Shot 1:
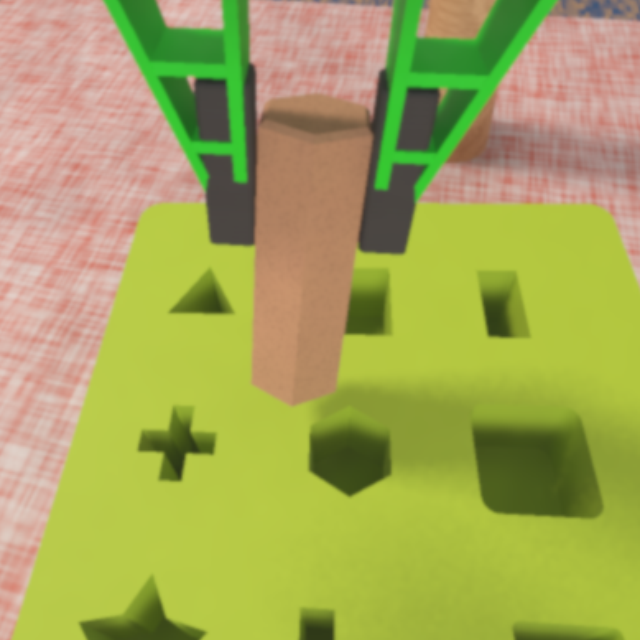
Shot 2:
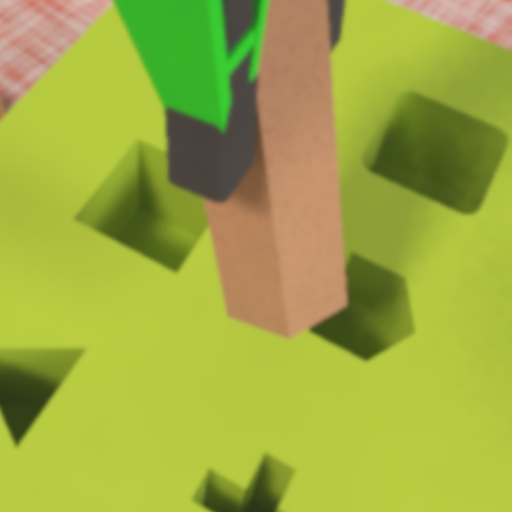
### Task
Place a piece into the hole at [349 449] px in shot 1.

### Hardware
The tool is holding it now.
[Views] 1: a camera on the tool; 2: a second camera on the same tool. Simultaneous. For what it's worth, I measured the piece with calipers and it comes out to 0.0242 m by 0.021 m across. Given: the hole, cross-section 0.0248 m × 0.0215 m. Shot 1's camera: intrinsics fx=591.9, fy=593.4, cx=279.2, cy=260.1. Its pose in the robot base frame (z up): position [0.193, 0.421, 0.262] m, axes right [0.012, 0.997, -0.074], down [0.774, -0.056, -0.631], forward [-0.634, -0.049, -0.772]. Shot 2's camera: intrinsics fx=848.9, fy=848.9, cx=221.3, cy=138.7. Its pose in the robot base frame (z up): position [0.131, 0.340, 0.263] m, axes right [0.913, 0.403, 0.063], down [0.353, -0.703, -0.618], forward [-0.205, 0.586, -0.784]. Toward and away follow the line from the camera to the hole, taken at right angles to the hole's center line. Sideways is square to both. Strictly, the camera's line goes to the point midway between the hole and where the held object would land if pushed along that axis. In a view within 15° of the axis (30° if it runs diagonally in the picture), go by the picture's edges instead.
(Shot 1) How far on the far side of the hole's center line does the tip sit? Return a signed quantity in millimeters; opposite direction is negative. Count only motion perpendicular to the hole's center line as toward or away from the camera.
13.1
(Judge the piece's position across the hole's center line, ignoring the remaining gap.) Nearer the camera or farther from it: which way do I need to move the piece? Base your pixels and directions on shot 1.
Nearer the camera.
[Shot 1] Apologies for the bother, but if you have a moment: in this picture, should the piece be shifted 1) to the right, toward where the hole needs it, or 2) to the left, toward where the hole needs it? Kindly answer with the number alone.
1
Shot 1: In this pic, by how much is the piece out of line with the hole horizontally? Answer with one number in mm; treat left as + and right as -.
+13.6 mm
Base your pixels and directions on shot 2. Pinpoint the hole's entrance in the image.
[358, 304]
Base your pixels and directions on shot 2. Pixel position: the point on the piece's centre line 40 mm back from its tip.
[261, 115]
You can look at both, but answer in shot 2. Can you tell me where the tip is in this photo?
[285, 289]
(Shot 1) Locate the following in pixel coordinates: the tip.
[294, 373]
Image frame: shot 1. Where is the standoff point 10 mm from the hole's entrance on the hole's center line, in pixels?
[350, 434]
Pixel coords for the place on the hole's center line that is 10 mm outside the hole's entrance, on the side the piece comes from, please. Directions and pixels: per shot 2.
[368, 280]
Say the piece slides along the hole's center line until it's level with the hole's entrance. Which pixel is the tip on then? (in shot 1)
[297, 404]
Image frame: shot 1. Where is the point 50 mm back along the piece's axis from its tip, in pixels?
[309, 203]
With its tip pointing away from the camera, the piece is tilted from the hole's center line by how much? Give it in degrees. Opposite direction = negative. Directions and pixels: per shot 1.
-16
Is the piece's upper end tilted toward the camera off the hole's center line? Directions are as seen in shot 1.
No
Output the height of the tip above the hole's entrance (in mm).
17.9 mm
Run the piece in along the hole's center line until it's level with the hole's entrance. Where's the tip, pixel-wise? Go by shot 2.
[274, 332]
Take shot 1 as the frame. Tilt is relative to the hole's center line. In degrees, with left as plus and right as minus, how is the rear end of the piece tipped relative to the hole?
-7°
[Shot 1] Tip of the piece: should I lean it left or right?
Right.
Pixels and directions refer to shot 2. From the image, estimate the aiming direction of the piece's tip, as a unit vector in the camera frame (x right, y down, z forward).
[0.13, 0.77, 0.62]
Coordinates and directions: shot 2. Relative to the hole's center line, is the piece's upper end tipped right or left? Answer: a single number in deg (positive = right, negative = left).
-15
